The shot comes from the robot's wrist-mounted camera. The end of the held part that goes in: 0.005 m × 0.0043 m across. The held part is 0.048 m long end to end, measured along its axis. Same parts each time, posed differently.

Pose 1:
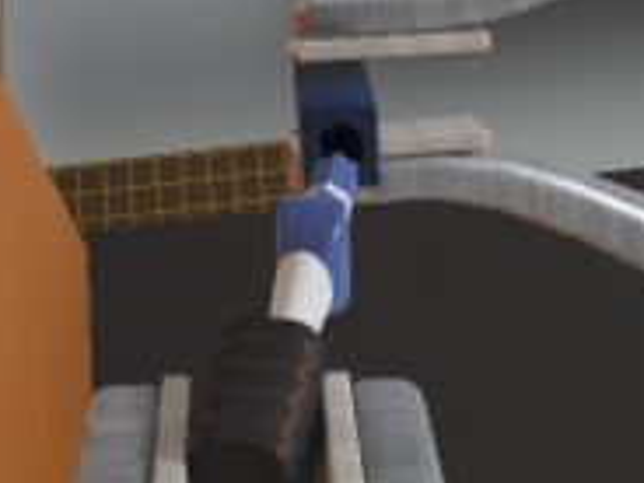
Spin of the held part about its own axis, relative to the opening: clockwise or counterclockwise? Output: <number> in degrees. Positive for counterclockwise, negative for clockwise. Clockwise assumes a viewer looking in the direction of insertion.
-1

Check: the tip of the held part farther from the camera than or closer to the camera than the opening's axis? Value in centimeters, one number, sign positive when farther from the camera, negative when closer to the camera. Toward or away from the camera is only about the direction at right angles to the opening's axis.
-0.16

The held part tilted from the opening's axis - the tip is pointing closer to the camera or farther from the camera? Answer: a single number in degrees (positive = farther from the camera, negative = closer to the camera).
-9
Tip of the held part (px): [337, 173]

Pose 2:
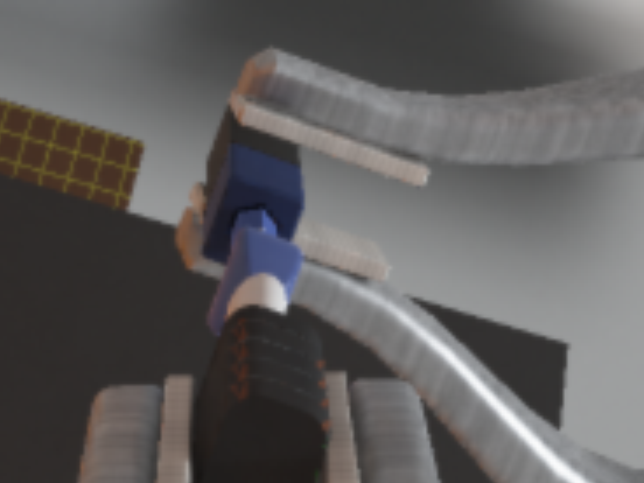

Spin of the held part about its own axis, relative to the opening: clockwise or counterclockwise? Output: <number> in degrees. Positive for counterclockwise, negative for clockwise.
0

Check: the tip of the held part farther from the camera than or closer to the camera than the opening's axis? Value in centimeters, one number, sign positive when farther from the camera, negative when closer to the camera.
-0.01

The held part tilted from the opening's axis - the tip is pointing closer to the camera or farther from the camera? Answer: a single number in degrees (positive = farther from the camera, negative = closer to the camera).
0
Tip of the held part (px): [253, 229]

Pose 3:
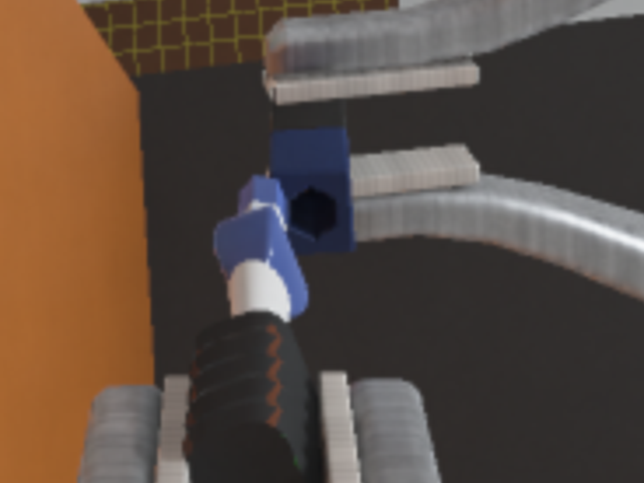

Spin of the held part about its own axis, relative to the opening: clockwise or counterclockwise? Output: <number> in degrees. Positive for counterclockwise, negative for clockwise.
17

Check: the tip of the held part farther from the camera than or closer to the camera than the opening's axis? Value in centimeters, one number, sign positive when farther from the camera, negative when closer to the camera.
-0.21

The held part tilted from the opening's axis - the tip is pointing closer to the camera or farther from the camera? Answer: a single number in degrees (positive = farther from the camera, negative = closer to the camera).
0
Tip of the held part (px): [262, 195]
